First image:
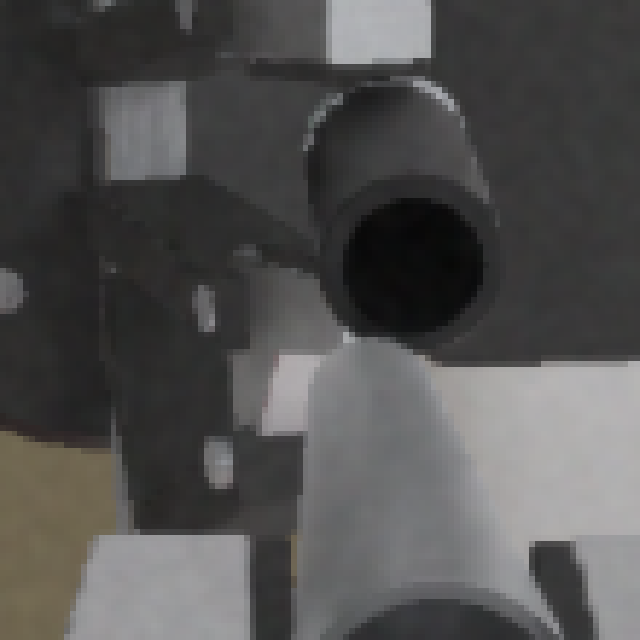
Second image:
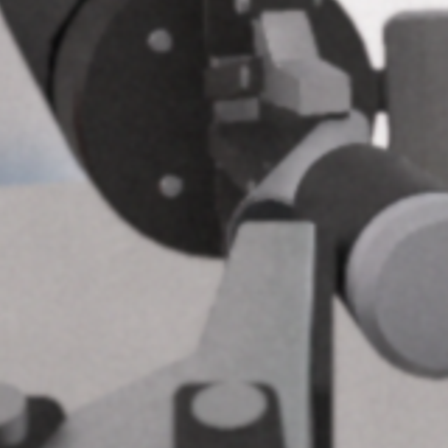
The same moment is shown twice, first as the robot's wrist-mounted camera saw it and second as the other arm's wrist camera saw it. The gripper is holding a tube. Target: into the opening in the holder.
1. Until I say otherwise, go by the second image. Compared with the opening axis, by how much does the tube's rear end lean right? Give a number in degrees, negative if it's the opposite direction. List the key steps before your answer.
Tip at (269, 237)
50 mm back along its center line: (313, 176)
If it were straight, that would be at (228, 169)
The difference has a component of 83.9 px right
At about 6.76 px/mm, that's 83.9 / 6.76 = 12.4 mm
Its rear end leans asin(12.4 / 50) = 14° that way, so its tip points left
So: 14
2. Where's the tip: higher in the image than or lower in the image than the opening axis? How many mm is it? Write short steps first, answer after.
Tip at (269, 237), opening at (358, 209)
Gap along the axis ≈ 5.5 mm
Pushed straight in, it lands at (276, 248)
Its miss has a component of 35.4 px down in the image
Scale that way ≈ 9.37 px/mm
Offset = 35.4 / 9.37 = 3.8 mm
So: lower, 3.8 mm
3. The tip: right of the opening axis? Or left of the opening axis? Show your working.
Tip at (269, 237), opening at (358, 209)
Gap along the axis ≈ 5.5 mm
Pushed straight in, it lands at (276, 248)
Its miss has a component of 82.8 px left
Scale that way ≈ 9.41 px/mm
Offset = 82.8 / 9.41 = 8.8 mm
So: left
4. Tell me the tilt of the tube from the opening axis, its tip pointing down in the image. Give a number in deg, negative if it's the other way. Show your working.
Tip at (269, 237)
50 mm back along its center line: (313, 176)
If it were straight, that would be at (228, 169)
The difference has a component of 7.7 px down in the image
At about 6.73 px/mm, that's 7.7 / 6.73 = 1.1 mm
Its rear end leans asin(1.1 / 50) = 1° that way, so its tip points up in the image
So: -1
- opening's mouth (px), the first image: (413, 266)
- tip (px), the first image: (371, 402)
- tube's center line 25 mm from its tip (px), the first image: (378, 436)
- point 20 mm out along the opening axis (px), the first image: (432, 349)
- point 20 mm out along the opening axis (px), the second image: (327, 180)
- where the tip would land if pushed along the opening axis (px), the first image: (367, 378)
